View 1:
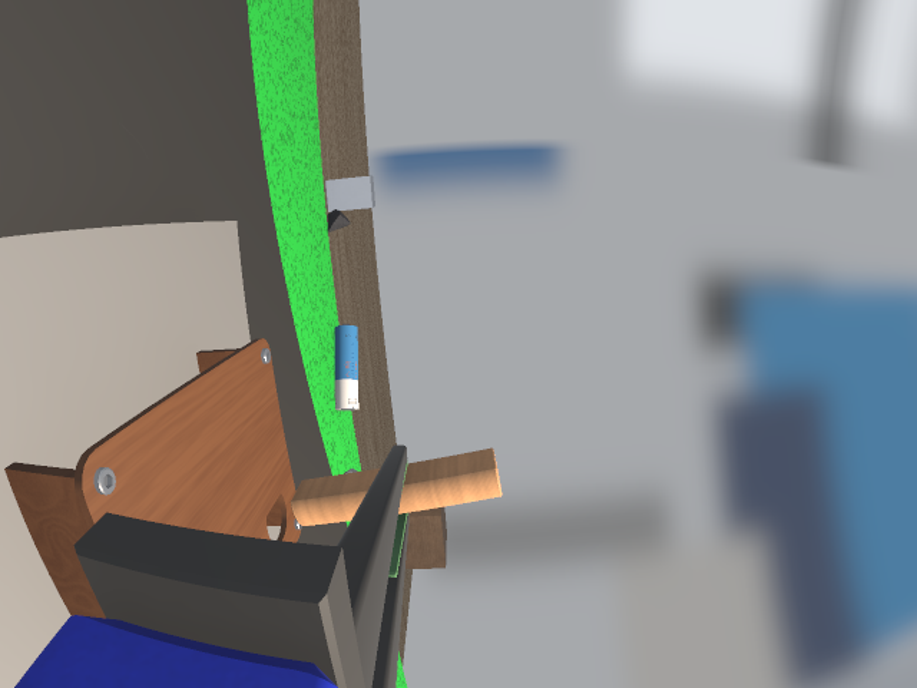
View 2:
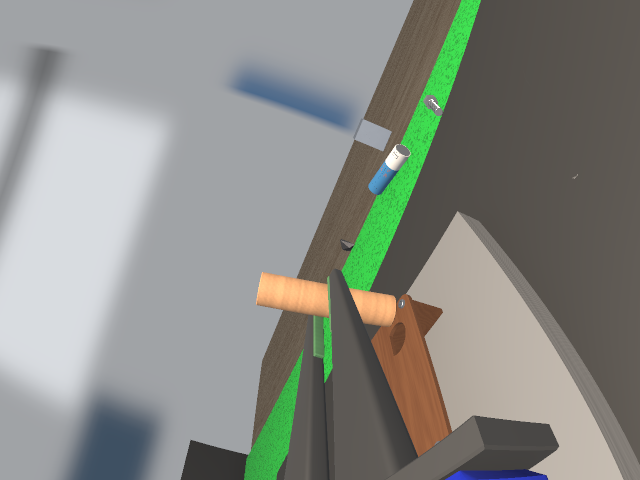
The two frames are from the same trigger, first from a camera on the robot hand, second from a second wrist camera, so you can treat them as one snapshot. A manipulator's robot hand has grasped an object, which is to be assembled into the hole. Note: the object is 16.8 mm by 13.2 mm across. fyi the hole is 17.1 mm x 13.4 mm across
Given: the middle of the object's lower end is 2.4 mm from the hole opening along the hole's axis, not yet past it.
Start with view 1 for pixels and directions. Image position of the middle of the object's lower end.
[300, 502]
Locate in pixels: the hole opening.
[277, 517]
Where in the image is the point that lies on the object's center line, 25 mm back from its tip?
[369, 492]
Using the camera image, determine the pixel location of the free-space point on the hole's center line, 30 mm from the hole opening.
[369, 519]
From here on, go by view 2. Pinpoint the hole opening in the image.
[396, 339]
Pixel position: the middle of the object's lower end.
[390, 311]
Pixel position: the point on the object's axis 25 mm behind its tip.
[343, 304]
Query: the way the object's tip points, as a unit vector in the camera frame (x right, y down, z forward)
[0.98, 0.19, 0.10]
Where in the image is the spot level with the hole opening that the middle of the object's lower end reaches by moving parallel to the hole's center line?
[394, 312]
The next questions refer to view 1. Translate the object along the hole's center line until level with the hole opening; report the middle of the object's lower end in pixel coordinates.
[293, 501]
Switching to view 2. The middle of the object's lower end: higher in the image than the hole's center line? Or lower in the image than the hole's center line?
higher
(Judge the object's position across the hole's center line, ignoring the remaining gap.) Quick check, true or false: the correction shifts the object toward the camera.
True
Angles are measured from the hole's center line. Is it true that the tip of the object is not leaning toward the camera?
No
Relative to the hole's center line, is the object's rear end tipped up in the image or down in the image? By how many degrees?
7° down
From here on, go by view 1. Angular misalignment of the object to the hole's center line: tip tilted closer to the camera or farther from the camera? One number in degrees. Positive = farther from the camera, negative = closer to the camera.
5
